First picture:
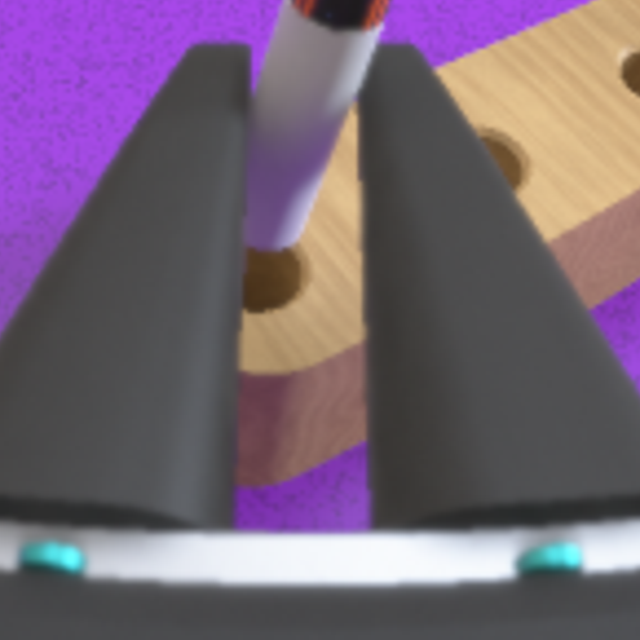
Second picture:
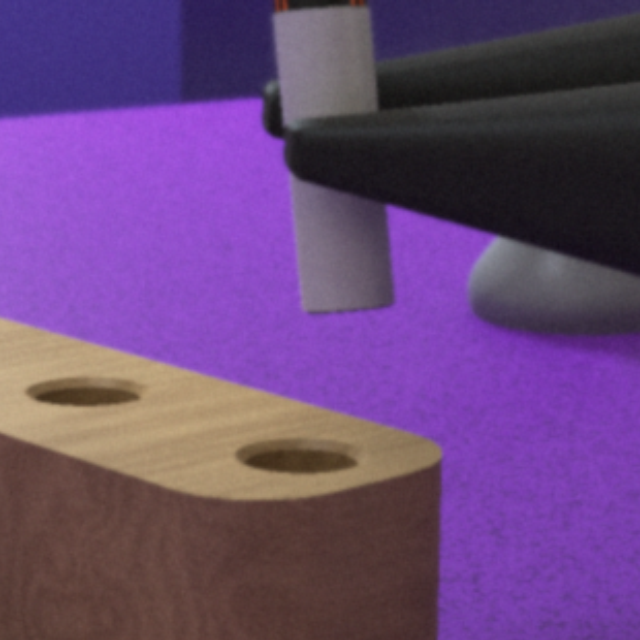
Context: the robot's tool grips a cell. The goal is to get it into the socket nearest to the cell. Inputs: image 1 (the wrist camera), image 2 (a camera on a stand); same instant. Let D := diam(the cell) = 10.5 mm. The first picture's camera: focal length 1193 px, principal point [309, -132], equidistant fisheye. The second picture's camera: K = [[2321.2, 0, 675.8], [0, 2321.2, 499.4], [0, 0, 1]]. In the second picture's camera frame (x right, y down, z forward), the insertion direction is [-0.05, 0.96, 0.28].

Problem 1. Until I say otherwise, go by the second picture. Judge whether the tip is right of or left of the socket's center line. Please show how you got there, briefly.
Tip at [349, 309], socket at [301, 455]
Gap along the axis ≈ 17.0 mm
Pushed straight in, it lands at [348, 454]
Its miss has a component of 46.5 px right
Scale that way ≈ 8.83 px/mm
Offset = 46.5 / 8.83 = 5.3 mm
Answer: right
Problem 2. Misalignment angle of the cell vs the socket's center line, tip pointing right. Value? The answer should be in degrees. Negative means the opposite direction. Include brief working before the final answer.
Tip at [349, 309]
30 mm back along its center line: [323, 39]
If it were straight, that would be at [352, 39]
The difference has a component of 28.3 px left
At about 9.19 px/mm, that's 28.3 / 9.19 = 3.1 mm
Its upper end leans asin(3.1 / 30) = 6° that way, so its tip points right
Answer: 6
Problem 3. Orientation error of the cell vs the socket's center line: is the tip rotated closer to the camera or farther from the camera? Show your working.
If it were straight, the cell would be seen about 78° from end-on
It's seen about 87° from end-on
Its upper end leans 87 - 78 = 9° farther from the camera, so its tip points closer to the camera
Answer: closer
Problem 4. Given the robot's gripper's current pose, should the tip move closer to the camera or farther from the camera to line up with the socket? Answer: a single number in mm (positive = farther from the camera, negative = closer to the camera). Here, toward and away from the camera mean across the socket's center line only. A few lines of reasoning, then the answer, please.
The second picture: tip at [349, 309], socket at [301, 455]
The first picture: tip at [259, 218], socket at [254, 268]
Let g be the gap along the axis, d the offset away from the second picture's camera, and s the offset to the right in the second picture
s ≈ 5.3 mm
In the second picture it looks 16.5 mm out along the axis: 0.96 g + 0.27 d = 16.5
In the first picture it looks 0.0 mm across the axis (right is positive): 0.99 d - 0.11 s = 0.0
Solving: g = 17.0 mm, d = 0.6 mm
Answer: -0.6
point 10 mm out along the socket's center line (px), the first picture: [259, 221]
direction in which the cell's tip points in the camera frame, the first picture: [-0.26, 0.84, 0.47]
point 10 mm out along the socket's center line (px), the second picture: [301, 370]
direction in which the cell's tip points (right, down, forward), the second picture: [0.07, 0.99, 0.15]
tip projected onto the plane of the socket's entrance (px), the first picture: [250, 300]
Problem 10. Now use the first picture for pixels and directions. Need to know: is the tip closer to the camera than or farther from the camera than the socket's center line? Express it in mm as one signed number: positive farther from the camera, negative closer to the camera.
-5.3
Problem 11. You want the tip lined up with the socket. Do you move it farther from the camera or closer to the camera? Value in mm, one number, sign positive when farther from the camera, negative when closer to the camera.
5.3
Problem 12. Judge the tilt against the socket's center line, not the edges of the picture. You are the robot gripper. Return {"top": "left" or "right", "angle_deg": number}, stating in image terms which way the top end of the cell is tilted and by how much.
{"top": "right", "angle_deg": 9}
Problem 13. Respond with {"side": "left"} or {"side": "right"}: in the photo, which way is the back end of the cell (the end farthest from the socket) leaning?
{"side": "right"}
